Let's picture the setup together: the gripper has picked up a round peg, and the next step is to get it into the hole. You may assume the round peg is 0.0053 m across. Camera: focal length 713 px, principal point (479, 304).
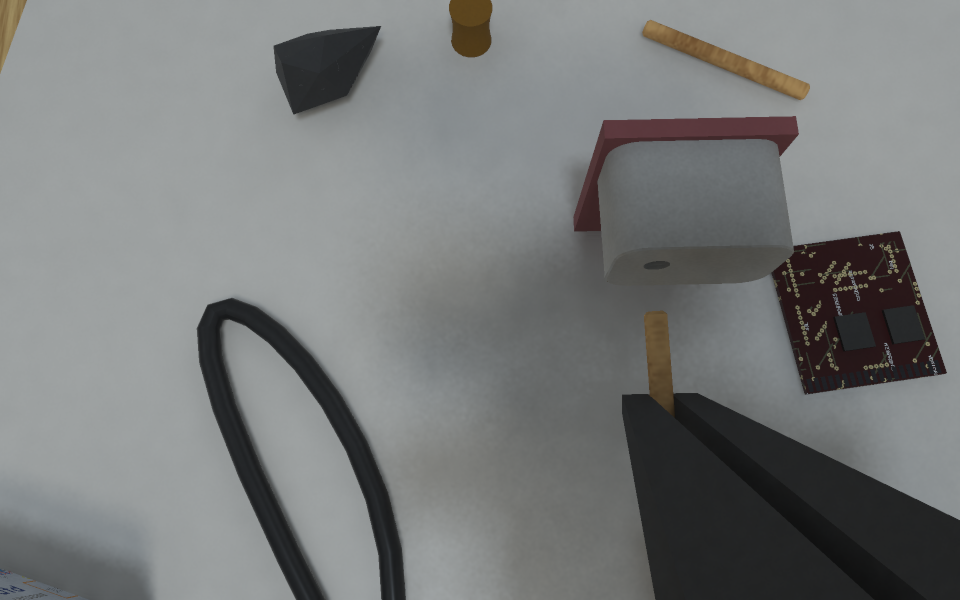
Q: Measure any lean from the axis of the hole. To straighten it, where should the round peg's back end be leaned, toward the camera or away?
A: It should be leaned toward the camera.
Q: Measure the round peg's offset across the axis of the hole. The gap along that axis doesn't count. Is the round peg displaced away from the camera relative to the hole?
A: Yes
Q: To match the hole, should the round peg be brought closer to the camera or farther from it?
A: Closer
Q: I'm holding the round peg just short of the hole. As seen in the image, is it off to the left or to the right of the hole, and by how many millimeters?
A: To the left, 1 mm
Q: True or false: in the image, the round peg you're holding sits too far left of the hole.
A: True
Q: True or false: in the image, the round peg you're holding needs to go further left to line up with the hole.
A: False
